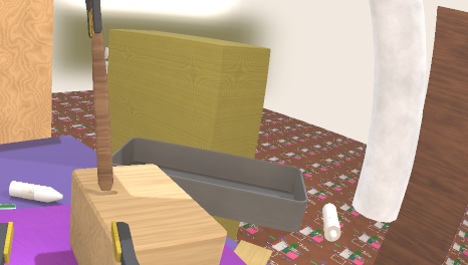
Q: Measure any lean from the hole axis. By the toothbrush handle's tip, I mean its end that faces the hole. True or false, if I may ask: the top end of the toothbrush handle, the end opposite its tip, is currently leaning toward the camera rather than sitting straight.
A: False
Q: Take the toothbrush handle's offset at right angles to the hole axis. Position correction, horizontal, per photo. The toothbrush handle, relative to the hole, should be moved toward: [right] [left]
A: Right
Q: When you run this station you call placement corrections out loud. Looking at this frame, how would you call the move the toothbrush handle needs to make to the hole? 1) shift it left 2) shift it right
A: 2
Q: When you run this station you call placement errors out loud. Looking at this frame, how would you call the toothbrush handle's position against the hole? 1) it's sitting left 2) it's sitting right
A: 1
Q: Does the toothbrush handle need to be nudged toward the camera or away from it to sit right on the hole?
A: Away from it
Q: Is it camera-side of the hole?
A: Yes.
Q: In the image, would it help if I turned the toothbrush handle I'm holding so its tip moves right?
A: No
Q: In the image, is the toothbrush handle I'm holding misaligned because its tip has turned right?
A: Yes
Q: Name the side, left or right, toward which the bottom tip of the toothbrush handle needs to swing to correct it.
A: left
